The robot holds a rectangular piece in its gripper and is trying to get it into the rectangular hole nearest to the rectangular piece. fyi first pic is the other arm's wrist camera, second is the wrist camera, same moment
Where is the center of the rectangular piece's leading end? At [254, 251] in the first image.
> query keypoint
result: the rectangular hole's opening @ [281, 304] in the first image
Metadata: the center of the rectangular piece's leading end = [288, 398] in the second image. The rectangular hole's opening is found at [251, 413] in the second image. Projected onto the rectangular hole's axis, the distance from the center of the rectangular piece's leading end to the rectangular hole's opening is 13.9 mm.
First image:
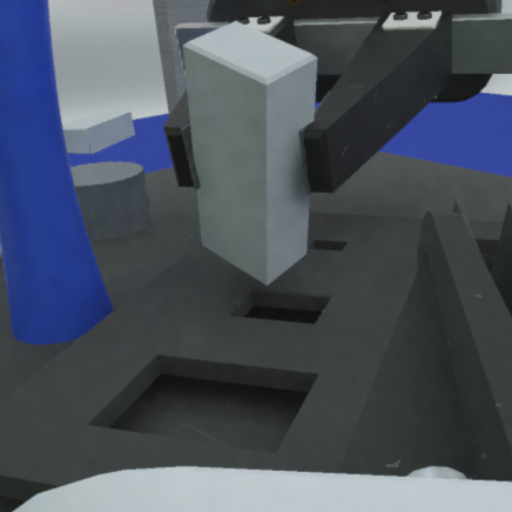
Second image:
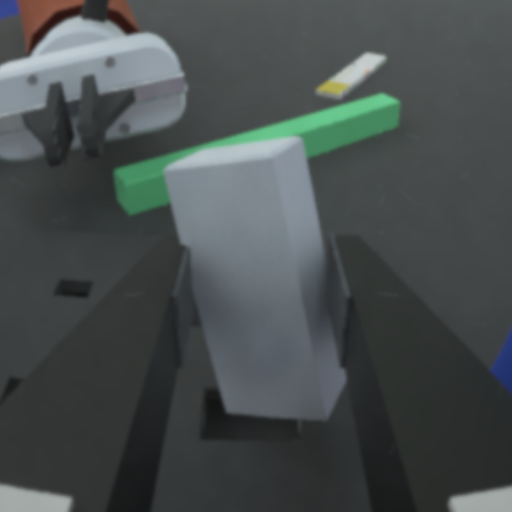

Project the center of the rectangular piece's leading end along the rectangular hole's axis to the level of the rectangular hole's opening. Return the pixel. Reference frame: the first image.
[258, 294]

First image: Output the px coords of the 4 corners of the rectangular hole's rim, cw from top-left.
[252, 288], [331, 295], [314, 322], [228, 314]

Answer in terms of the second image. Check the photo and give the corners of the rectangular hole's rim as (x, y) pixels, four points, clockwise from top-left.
[205, 387], [297, 387], [300, 439], [200, 438]

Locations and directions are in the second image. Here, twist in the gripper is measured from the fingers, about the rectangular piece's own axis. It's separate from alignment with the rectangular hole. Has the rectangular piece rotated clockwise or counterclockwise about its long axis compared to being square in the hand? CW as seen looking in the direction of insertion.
clockwise

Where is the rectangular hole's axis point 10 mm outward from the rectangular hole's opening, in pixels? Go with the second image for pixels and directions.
[250, 390]

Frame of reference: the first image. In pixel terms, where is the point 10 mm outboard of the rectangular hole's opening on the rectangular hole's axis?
[278, 273]

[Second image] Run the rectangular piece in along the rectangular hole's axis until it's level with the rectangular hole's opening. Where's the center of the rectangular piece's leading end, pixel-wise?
[286, 429]

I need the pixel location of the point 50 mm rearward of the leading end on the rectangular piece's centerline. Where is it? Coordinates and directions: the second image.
[245, 206]

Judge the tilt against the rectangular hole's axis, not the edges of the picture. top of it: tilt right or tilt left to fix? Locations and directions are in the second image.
right

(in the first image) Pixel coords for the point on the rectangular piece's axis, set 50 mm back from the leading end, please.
[251, 97]

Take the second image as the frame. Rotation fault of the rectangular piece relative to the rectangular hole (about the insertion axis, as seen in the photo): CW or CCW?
CW

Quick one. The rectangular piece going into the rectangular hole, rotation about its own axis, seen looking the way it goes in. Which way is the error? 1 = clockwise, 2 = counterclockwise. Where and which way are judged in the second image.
1

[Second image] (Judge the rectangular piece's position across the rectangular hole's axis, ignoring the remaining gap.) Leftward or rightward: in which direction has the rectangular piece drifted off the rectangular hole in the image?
Rightward

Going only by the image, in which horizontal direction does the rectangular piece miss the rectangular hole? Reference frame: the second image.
Rightward

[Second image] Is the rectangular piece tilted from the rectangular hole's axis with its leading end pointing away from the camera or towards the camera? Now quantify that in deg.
towards, 18 degrees

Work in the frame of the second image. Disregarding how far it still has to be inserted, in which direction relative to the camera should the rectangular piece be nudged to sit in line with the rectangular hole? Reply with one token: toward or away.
away

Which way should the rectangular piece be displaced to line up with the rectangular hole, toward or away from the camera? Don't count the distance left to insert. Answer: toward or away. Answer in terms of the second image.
away
